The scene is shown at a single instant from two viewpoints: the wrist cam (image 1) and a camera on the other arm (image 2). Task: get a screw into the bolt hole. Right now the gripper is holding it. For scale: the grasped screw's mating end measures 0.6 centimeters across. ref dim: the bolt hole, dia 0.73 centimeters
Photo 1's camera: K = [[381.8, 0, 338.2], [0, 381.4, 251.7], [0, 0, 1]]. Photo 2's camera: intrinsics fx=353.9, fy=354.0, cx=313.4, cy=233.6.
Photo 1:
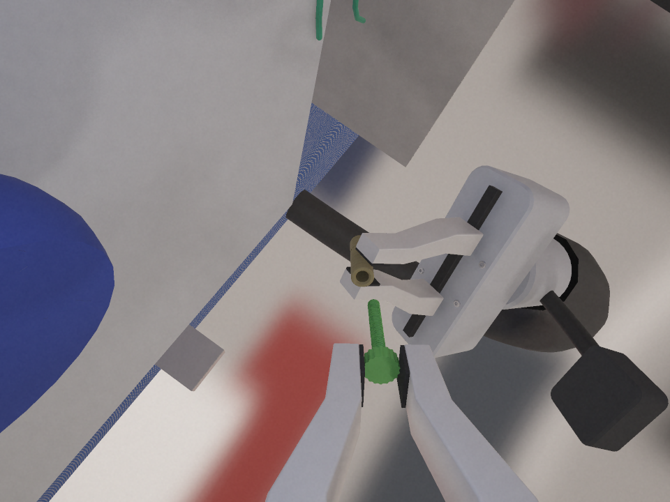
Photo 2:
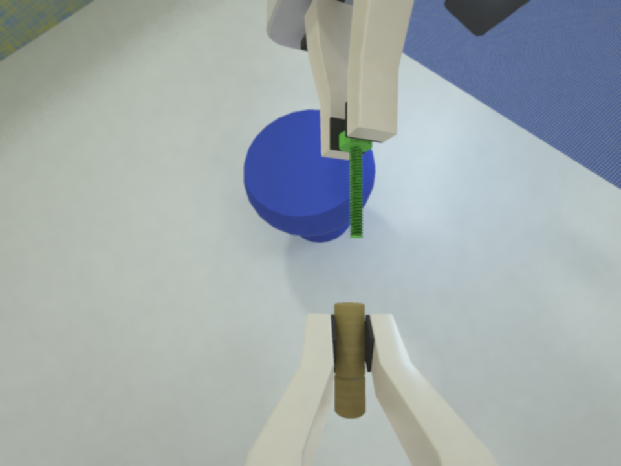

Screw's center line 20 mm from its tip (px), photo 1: (376, 329)
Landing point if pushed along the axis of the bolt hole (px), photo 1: (370, 275)
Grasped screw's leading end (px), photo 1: (373, 303)
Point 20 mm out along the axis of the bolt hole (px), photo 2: (349, 256)

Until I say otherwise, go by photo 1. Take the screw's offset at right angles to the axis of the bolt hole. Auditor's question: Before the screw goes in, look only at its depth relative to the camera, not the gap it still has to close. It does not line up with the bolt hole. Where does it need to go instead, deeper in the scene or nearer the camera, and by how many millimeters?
Deeper in the scene, 0.9 mm

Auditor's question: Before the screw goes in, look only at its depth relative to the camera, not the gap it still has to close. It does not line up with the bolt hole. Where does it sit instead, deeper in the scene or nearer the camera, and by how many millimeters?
Nearer the camera, 0.9 mm
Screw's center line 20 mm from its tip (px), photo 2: (356, 191)
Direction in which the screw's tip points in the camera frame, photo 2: [0.00, 0.99, -0.11]
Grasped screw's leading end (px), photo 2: (356, 237)
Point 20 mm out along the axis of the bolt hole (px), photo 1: (364, 297)

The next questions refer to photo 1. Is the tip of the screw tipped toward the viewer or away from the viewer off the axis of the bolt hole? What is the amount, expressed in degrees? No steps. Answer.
0 degrees
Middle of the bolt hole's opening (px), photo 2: (349, 303)
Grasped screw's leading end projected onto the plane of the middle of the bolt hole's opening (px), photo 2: (357, 304)
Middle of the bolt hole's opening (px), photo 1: (362, 277)
